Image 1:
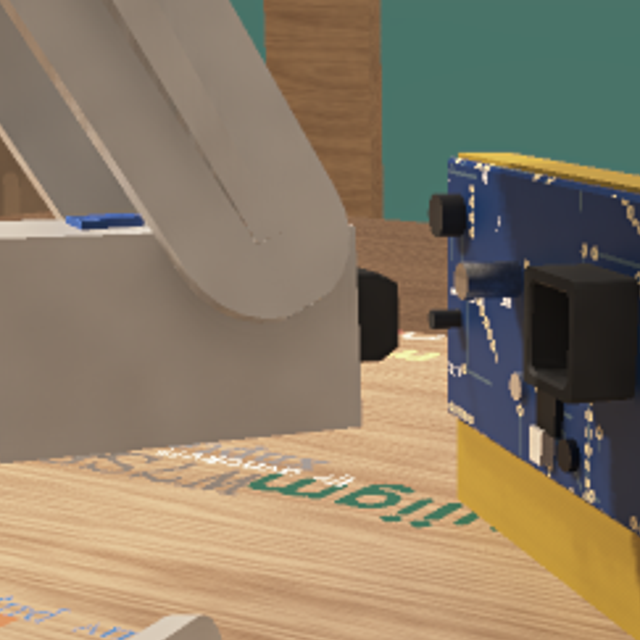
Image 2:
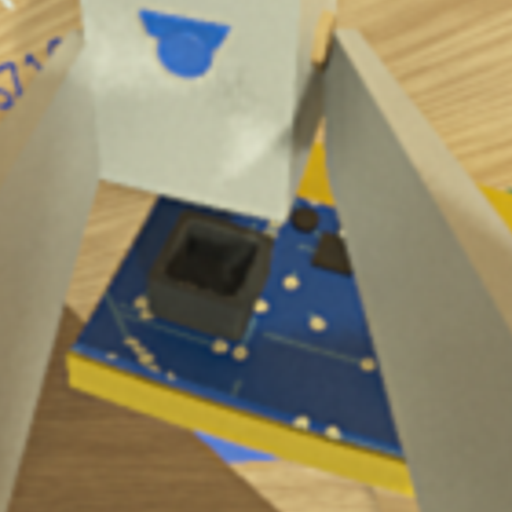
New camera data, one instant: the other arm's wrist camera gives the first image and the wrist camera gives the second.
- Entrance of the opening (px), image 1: (547, 333)
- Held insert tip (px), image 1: (387, 311)
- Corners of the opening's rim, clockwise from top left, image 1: (529, 281), (568, 295), (565, 388), (528, 369)
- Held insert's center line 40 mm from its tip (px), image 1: (46, 333)
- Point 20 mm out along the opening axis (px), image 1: (400, 342)
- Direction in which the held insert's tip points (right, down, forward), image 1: [0.89, -0.13, 0.44]
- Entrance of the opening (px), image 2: (212, 257)
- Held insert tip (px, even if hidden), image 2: (218, 182)
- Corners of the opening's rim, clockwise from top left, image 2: (190, 219), (261, 240), (236, 297), (162, 273)
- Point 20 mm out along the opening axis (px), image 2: (219, 167)
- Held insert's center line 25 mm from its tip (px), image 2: (218, 37)
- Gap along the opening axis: 21.3 mm
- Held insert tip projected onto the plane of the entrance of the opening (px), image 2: (211, 277)
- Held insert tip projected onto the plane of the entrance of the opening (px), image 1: (544, 303)
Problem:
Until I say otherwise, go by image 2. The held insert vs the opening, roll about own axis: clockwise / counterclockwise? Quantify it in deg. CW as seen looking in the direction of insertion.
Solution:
Counterclockwise, 2°
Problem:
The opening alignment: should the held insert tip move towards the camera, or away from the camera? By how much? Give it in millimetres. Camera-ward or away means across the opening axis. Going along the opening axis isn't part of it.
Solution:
Away, 3.9 mm
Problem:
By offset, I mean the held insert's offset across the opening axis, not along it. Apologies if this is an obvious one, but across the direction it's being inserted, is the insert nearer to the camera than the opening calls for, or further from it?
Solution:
nearer
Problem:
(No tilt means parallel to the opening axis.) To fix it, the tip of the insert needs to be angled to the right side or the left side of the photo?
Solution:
It needs to be angled to the left side.
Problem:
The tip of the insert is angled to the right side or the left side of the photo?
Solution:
It is angled to the right side.
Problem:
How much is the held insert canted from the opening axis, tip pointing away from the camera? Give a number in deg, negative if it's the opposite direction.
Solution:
-1
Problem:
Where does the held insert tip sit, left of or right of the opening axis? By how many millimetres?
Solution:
0.0 mm
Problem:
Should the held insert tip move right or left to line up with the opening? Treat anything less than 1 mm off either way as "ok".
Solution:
ok
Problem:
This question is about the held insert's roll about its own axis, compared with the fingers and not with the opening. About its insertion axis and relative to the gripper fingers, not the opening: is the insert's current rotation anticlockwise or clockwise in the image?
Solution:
clockwise
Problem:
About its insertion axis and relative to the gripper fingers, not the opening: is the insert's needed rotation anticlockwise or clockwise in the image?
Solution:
anticlockwise
